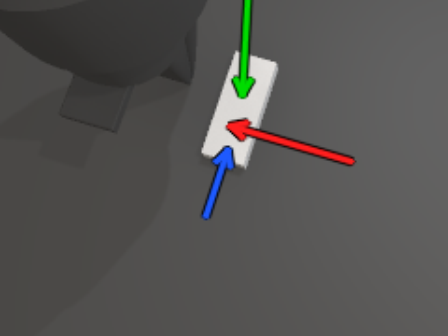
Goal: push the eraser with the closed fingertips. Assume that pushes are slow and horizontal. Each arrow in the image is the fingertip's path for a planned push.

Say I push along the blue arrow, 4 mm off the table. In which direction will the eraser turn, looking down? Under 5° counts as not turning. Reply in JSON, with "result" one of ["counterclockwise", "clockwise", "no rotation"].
{"result": "no rotation"}
